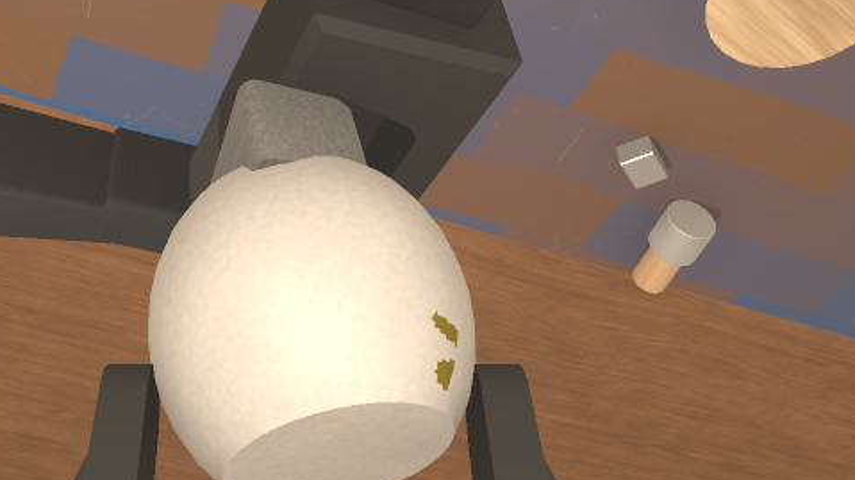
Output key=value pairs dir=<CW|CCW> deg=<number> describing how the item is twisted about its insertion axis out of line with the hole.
dir=CCW deg=8
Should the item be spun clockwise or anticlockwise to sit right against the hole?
clockwise
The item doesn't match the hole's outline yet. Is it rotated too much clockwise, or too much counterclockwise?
It's rotated too much counterclockwise.
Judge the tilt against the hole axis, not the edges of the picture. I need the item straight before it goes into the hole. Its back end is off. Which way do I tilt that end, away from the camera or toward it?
Toward the camera.
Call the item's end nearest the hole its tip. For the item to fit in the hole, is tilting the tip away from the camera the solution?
Yes
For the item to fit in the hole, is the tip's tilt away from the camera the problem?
No
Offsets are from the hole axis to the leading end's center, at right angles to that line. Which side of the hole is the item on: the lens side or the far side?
the lens side
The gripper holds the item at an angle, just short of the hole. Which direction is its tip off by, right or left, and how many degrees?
Left, 5 degrees
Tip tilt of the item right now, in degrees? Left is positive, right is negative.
+5°
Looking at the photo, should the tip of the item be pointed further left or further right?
It should be pointed further right.
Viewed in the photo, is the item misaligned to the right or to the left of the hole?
Left
